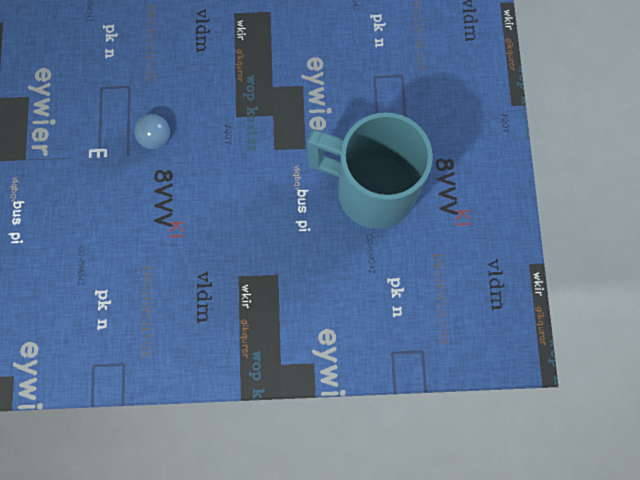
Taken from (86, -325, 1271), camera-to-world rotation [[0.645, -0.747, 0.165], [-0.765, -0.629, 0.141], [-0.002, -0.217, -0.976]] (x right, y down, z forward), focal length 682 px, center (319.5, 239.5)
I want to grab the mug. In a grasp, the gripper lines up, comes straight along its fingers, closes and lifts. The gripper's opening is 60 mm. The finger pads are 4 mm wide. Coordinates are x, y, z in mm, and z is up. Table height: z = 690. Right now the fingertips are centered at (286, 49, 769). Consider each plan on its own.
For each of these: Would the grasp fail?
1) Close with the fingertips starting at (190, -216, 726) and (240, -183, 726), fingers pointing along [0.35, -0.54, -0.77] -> Yes
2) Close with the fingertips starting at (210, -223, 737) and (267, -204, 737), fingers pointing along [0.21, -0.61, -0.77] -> No
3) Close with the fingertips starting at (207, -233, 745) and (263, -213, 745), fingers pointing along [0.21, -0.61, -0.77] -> No
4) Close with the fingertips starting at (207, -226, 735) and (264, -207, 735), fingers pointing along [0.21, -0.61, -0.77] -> No
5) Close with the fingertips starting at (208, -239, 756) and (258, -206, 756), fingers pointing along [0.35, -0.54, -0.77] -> No
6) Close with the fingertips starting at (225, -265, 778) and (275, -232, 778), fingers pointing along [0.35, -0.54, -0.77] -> Yes
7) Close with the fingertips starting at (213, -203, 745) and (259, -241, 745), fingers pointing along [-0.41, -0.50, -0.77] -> Yes
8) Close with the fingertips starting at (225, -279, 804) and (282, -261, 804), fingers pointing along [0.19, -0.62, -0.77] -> Yes
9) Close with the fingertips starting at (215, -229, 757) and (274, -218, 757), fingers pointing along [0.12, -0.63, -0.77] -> No
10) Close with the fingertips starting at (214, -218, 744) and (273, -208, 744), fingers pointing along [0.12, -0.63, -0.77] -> No
